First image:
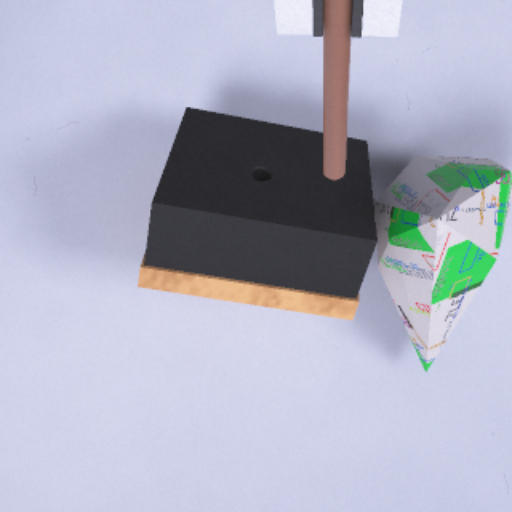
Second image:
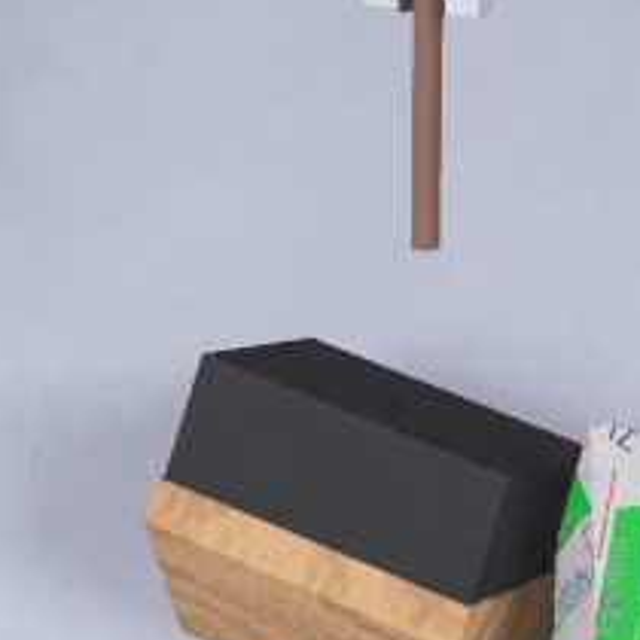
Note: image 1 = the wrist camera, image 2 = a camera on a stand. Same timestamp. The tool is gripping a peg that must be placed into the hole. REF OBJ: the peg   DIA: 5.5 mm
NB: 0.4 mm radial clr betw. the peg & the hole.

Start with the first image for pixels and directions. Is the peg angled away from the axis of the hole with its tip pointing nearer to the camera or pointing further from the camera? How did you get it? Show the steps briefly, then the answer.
If it were straight, the peg would be seen about 52° from end-on
It's seen about 38° from end-on
Its back end leans 52 - 38 = 14° nearer to the camera, so its tip points further from the camera
So: Further

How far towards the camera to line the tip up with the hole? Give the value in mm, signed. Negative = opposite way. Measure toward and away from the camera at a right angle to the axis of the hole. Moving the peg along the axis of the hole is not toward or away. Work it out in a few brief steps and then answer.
The first image: tip at (334, 170), hole at (261, 173)
The second image: tip at (425, 246), hole at (381, 398)
Let g be the gap along the axis, d the offset away from the first image's camera, and s the offset to the right in the first image
s ≈ 19.6 mm
In the first image it looks 4.4 mm out along the axis: 0.77 g + 0.64 d - 0.04 s = 4.4
In the second image it looks 29.1 mm out along the axis: 0.98 g + 0.19 d - 0.1 s = 29.1
Solving: g = 39.3 mm, d = -39.2 mm
So: -39.2

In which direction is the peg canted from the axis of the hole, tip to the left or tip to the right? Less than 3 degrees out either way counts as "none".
Right

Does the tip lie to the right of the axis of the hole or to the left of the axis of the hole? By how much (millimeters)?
19.6 mm right
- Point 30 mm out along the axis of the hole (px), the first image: (278, 99)
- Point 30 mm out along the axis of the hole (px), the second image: (425, 258)
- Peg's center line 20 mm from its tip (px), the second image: (426, 142)
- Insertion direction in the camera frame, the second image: [-0.31, 0.95, 0.08]
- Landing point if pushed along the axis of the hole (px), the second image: (362, 444)
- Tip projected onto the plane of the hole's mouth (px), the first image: (301, 280)
